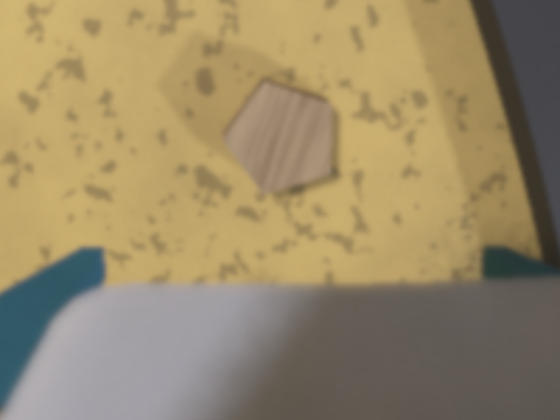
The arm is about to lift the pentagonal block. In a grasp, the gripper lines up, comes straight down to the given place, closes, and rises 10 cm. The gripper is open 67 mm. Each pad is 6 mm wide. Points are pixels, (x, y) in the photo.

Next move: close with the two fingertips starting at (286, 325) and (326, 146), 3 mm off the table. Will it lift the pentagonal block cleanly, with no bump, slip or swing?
No
